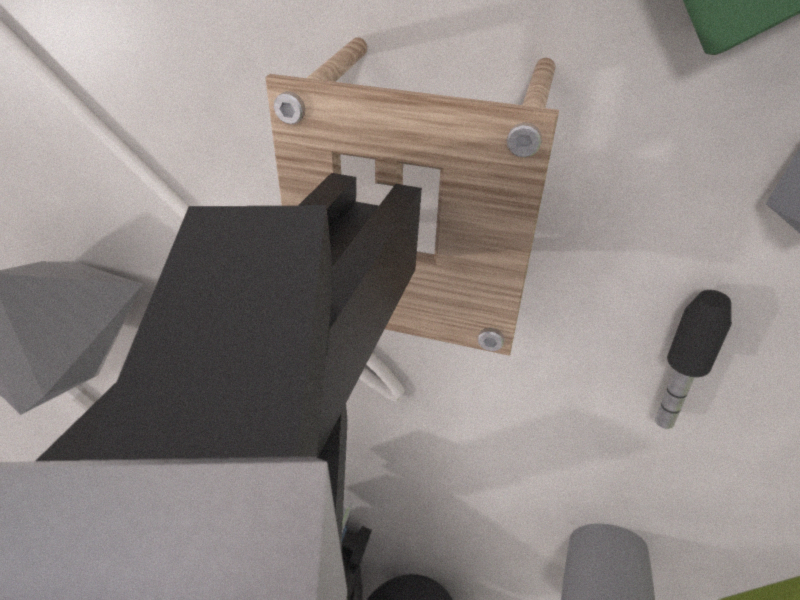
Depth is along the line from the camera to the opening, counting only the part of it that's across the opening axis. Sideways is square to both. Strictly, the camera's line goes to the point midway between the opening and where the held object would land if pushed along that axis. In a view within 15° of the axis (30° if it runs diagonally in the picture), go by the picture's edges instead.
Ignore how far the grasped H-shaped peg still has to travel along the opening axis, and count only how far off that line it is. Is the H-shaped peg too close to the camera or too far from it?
Too far
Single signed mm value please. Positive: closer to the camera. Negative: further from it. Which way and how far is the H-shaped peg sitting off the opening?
-1.5
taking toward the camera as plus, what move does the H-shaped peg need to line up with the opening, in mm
+1.5 mm
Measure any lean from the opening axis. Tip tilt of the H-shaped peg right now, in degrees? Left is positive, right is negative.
-3°
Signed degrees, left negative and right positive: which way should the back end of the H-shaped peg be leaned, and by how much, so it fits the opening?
+3°
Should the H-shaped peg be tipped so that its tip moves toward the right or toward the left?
Its tip should move toward the left.
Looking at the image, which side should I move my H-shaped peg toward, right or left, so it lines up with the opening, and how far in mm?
Right, 0.9 mm
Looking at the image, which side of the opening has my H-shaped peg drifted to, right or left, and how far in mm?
Left, 0.9 mm
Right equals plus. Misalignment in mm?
-0.9 mm
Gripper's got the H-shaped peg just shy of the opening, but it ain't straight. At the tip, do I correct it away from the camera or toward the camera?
Toward
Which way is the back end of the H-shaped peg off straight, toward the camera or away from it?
Toward the camera, by 5°.
